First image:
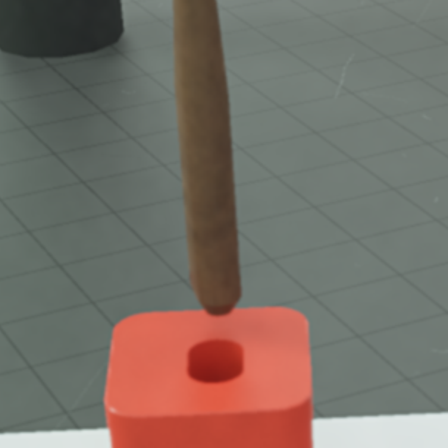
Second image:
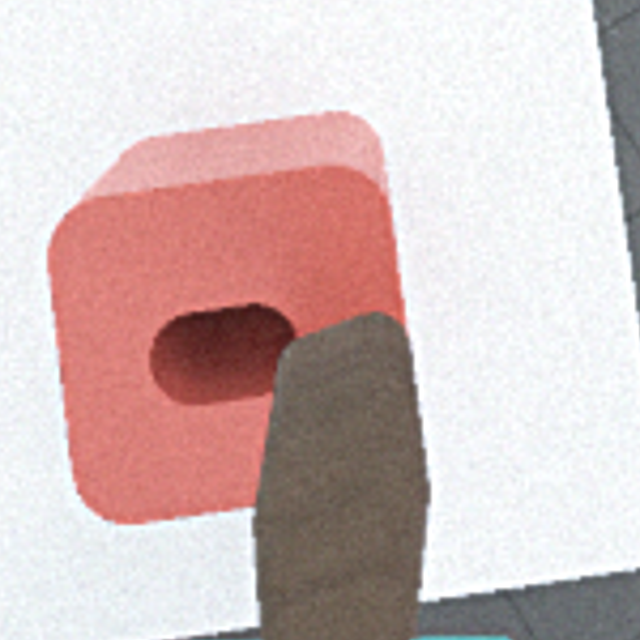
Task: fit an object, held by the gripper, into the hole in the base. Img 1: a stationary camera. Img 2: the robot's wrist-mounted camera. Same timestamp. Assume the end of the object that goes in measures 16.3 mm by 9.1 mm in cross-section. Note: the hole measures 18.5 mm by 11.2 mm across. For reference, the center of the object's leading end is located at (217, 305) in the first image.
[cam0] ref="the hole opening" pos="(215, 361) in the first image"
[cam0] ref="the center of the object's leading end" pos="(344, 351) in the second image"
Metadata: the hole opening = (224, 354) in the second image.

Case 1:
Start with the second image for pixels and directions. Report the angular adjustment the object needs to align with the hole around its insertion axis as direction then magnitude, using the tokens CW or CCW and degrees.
CW 12
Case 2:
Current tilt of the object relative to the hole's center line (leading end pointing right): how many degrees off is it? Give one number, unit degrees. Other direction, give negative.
0
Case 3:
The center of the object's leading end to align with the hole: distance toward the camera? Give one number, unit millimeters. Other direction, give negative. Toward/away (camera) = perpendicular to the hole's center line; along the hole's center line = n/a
-3.9
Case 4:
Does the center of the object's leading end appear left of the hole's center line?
no
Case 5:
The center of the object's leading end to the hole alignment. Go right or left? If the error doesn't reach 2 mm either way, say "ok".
left
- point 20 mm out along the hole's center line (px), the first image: (208, 269)
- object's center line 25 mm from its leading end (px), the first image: (208, 191)
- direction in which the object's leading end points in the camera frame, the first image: [0.03, 0.84, 0.54]
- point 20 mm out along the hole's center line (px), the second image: (208, 410)
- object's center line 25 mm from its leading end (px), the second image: (343, 425)
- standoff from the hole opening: 4.7 mm
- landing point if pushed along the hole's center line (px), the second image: (345, 340)
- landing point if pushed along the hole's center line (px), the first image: (218, 326)
